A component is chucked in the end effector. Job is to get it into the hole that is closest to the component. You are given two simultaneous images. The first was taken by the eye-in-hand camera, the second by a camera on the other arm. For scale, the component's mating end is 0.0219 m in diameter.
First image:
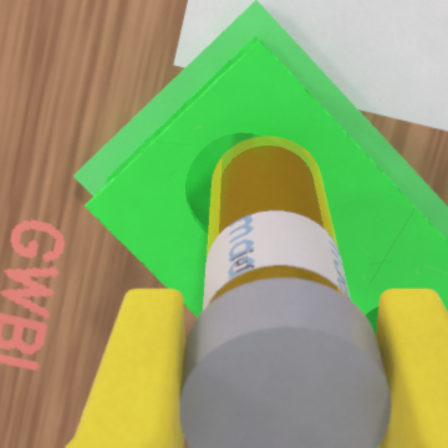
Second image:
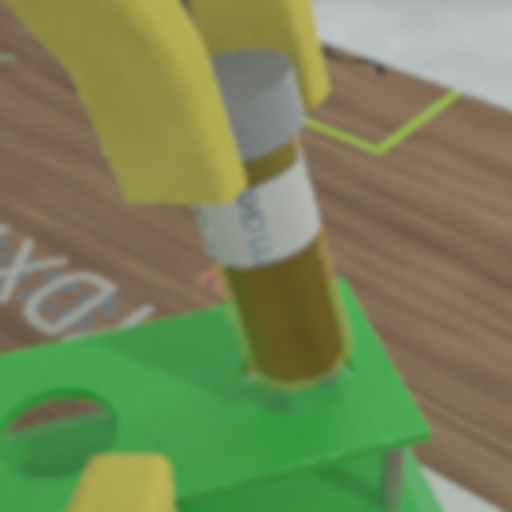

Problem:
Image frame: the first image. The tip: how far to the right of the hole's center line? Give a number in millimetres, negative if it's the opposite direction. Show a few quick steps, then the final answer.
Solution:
Tip at (266, 184), hole at (243, 189)
Gap along the axis ≈ 9.7 mm
Pushed straight in, it lands at (264, 174)
Its miss has a component of 21.2 px to the right
Scale that way ≈ 4.72 px/mm
Offset = 21.2 / 4.72 = 4.5 mm
Answer: 4.5
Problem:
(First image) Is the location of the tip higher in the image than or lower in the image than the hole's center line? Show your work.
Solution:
Tip at (266, 184), hole at (243, 189)
Gap along the axis ≈ 9.7 mm
Pushed straight in, it lands at (264, 174)
Its miss has a component of 15.2 px toward the top of the picture
Scale that way ≈ 4.62 px/mm
Offset = 15.2 / 4.62 = 3.3 mm
Answer: higher
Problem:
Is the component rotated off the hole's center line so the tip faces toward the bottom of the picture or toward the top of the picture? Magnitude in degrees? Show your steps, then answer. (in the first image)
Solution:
Tip at (266, 184)
50 mm back along its center line: (279, 347)
If it were straight, that would be at (283, 265)
The difference has a component of 86.7 px toward the bottom of the picture
At about 6.97 px/mm, that's 86.7 / 6.97 = 12.4 mm
Its rear end leans asin(12.4 / 50) = 14° that way, so its tip points toward the top of the picture
Answer: up, 14 deg
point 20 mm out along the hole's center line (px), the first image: (244, 213)
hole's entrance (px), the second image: (296, 373)
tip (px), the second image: (301, 358)
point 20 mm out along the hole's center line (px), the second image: (295, 302)
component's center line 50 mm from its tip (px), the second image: (236, 144)
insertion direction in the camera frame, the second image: [0.00, 0.78, 0.63]
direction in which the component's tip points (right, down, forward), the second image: [0.23, 0.82, 0.52]
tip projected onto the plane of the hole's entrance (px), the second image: (301, 391)
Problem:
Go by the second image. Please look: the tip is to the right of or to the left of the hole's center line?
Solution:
right
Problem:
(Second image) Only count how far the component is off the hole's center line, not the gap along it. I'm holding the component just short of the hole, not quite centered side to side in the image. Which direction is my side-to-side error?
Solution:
Rightward.
